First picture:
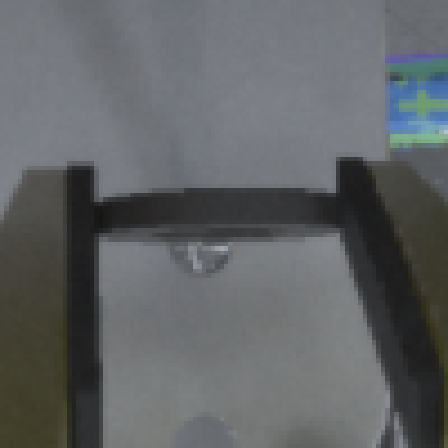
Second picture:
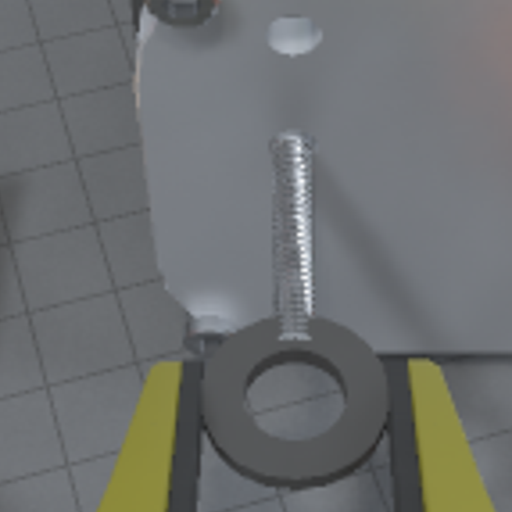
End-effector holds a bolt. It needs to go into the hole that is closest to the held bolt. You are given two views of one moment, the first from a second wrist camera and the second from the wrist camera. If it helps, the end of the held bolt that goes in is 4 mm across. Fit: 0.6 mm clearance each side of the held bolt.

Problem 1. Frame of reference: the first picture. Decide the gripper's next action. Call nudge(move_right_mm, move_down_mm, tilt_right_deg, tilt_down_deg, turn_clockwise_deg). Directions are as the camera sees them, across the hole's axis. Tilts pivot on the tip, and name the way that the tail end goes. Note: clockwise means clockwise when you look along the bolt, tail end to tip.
nudge(-0.1, -0.2, 0, 1, 0)
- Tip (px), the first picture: (201,246)
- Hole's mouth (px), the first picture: (200,244)
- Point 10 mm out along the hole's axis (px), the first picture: (206,236)
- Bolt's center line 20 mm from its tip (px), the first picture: (212,227)
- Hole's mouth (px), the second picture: (293,147)
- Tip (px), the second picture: (292,147)
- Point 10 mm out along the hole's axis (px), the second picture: (293,226)
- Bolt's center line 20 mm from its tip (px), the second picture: (294,314)
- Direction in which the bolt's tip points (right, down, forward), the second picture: [-0.01, -0.82, 0.58]
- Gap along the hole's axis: 0 mm
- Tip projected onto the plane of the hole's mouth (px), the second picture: (292,145)
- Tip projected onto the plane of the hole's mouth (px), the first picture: (201,246)
